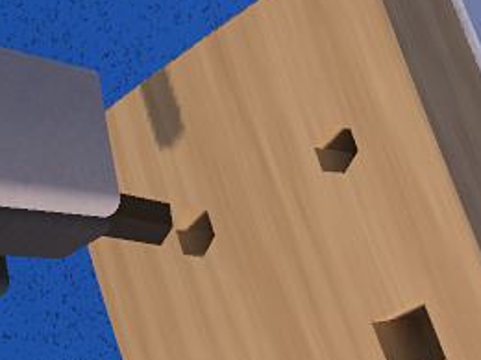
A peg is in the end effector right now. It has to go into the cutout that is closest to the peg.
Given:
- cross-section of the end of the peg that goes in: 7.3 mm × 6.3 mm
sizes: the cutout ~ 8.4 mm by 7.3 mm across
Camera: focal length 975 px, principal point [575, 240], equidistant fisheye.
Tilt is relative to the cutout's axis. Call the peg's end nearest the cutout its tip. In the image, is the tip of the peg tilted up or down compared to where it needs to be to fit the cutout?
down
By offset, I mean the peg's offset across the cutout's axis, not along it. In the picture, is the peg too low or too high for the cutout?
It's too high in the picture.
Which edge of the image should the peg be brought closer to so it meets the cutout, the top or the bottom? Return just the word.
bottom
